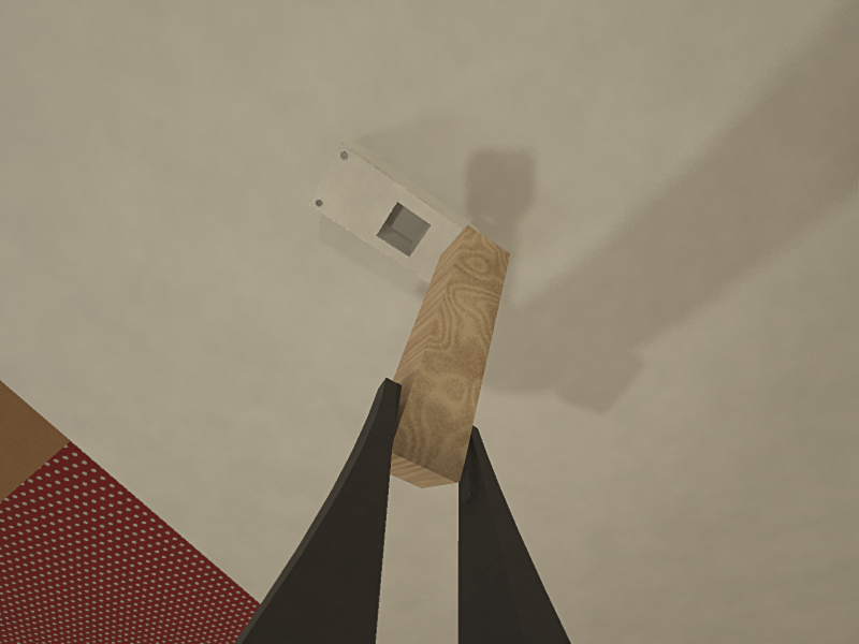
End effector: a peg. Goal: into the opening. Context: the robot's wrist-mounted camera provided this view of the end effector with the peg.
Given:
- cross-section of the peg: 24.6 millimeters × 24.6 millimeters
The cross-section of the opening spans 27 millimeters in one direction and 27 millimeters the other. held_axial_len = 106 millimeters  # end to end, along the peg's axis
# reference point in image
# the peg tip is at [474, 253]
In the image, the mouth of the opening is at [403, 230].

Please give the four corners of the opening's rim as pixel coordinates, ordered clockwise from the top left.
[397, 201], [431, 225], [409, 257], [376, 235]
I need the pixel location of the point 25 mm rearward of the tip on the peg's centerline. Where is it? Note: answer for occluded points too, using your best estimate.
[463, 290]
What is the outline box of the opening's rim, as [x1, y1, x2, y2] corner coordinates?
[376, 201, 431, 257]
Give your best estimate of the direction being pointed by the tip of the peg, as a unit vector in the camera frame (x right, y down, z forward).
[0.27, -0.77, 0.58]
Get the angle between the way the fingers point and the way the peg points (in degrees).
33
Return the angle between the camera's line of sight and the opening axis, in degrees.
15
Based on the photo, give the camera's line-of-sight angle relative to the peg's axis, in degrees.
42
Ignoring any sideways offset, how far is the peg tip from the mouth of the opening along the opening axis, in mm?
Can't tell exactly when looking along the axis: roughly 64 to 91 mm. A side view would settle it.
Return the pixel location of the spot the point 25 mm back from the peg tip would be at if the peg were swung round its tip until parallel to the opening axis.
[480, 271]
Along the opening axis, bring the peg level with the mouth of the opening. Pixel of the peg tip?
[463, 218]
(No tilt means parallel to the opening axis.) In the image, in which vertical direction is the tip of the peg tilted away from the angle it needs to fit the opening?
Up
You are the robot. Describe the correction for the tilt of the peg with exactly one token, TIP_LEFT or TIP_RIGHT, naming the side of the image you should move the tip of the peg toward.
TIP_LEFT
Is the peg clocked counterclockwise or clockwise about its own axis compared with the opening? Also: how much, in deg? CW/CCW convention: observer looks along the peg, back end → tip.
1° counterclockwise
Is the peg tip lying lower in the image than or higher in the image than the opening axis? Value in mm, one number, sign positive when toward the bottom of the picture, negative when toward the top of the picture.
-8
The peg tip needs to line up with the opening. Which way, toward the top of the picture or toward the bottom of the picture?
Down
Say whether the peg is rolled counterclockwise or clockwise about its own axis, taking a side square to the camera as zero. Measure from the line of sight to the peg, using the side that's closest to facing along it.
Clockwise
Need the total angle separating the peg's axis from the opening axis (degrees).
29
